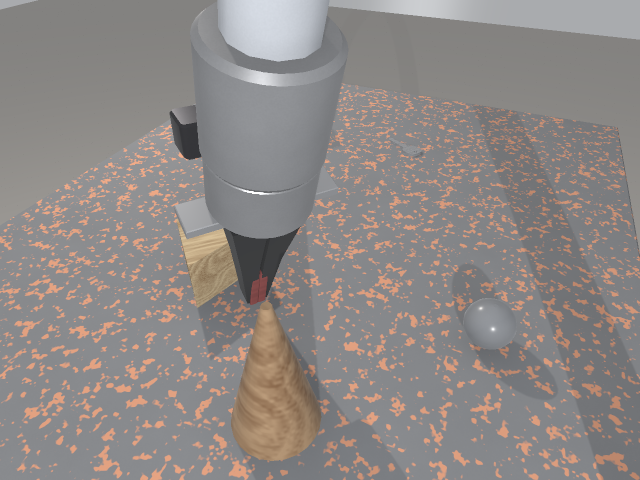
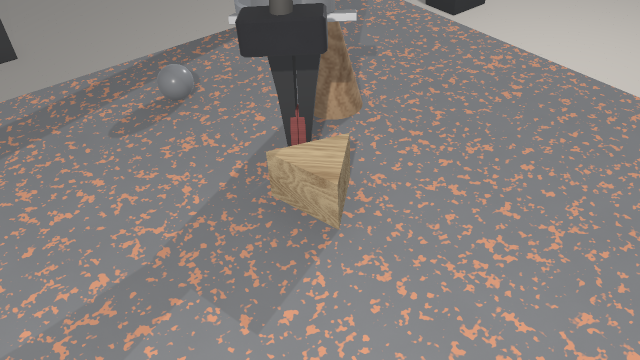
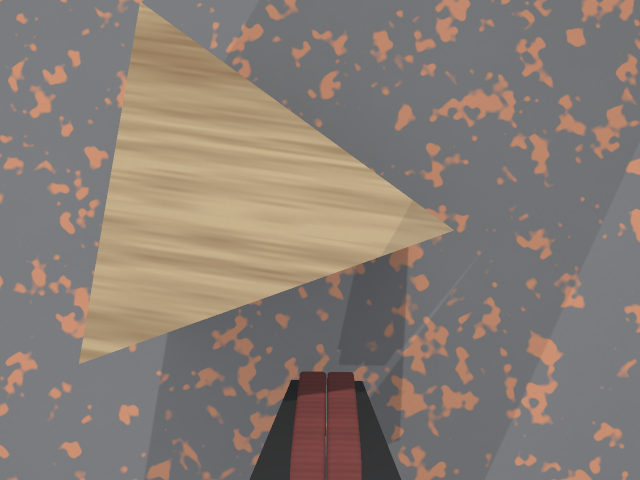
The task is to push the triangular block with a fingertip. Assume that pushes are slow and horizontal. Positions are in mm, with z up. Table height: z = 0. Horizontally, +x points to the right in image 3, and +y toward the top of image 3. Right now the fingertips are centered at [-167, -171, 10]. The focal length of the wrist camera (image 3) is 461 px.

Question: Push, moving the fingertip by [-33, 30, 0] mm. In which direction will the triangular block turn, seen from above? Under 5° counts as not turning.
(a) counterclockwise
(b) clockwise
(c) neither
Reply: b

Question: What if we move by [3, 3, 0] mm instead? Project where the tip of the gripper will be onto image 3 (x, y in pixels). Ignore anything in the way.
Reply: [340, 390]

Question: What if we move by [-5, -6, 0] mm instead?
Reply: [305, 433]

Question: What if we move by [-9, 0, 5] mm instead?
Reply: [283, 412]
